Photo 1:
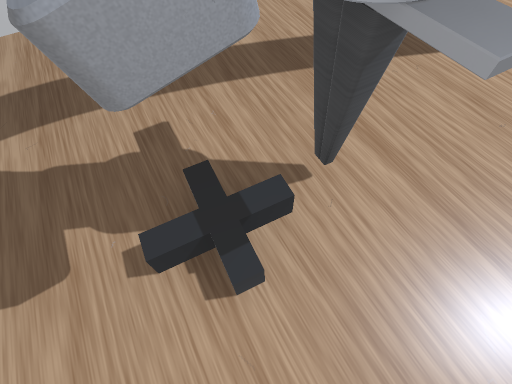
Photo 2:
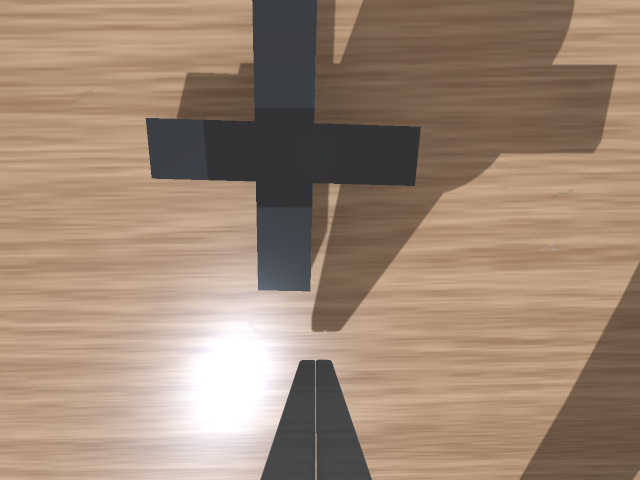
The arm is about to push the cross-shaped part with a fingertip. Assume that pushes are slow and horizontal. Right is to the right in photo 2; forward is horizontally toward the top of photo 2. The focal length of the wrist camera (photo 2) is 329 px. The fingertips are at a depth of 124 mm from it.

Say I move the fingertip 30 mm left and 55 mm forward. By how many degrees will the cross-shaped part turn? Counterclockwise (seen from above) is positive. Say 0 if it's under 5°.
-20

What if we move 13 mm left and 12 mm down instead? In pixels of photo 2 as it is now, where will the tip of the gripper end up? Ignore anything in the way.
(283, 348)

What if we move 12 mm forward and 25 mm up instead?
(315, 383)
